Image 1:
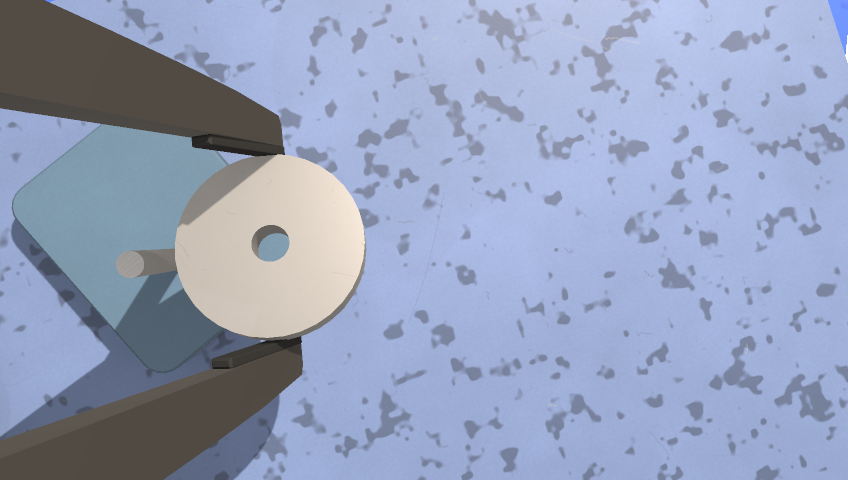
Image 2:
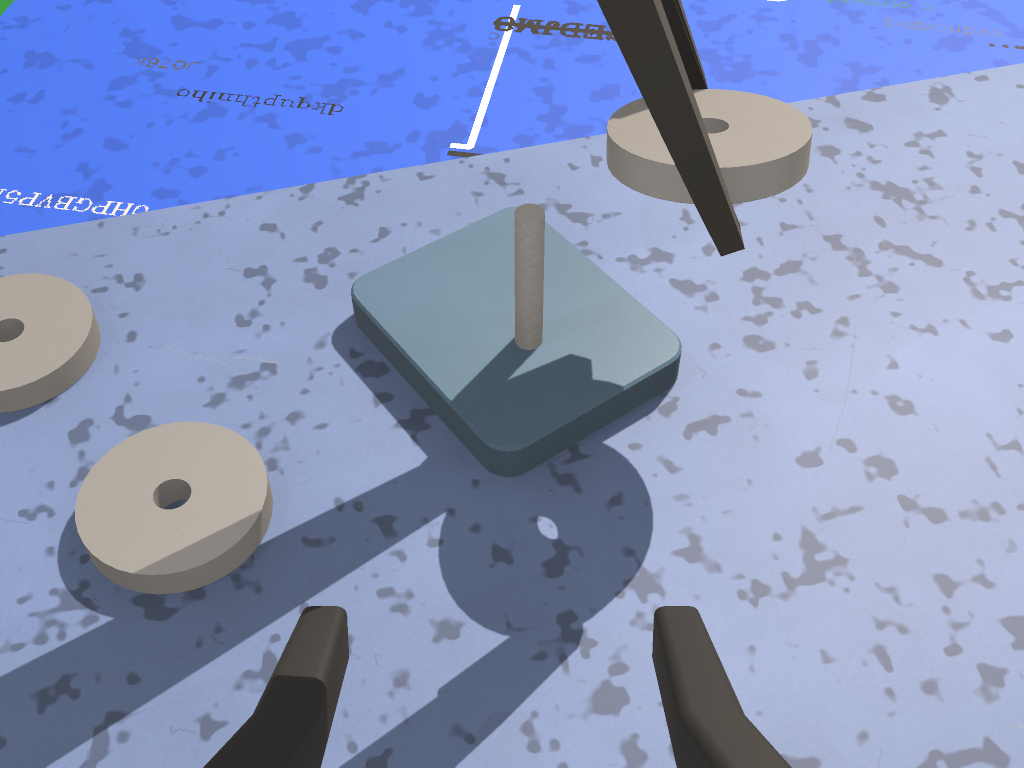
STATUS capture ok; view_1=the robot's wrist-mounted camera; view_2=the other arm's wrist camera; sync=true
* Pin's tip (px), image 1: (130, 264)
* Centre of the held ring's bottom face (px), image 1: (276, 250)
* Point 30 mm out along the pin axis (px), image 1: (81, 269)
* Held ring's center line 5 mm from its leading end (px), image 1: (272, 245)
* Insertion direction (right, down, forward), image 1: [-0.10, 0.00, 1.00]
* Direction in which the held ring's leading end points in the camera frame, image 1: [-0.04, 0.23, 0.97]
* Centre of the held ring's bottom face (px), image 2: (706, 161)
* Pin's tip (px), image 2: (529, 213)
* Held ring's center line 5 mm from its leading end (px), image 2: (707, 138)
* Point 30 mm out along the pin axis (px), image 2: (530, 94)
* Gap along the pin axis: 13 mm
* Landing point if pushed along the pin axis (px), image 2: (699, 209)
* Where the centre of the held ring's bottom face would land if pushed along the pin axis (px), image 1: (282, 249)
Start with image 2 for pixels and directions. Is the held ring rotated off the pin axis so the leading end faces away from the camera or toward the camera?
Toward
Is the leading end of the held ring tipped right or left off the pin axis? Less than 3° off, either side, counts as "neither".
Right
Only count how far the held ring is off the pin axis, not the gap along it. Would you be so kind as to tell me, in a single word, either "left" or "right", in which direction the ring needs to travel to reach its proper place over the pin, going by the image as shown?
left
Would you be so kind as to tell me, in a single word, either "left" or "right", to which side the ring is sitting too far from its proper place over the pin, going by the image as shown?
right
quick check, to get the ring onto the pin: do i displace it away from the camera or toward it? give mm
toward the camera, 5 mm
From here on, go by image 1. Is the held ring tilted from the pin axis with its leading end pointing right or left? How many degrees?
Right, 3°
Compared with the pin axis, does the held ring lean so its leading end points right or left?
Right
